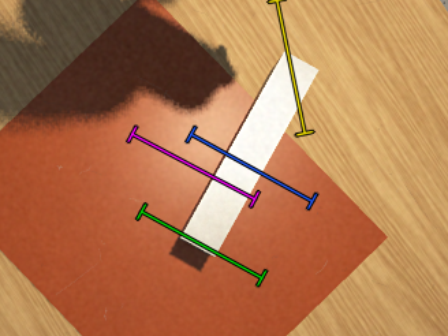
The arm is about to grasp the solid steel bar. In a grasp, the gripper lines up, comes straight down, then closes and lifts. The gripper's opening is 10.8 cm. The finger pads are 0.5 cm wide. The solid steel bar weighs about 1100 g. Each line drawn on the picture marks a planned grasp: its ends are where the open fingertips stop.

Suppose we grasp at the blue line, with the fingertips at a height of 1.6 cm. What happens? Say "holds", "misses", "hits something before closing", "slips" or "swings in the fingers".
holds
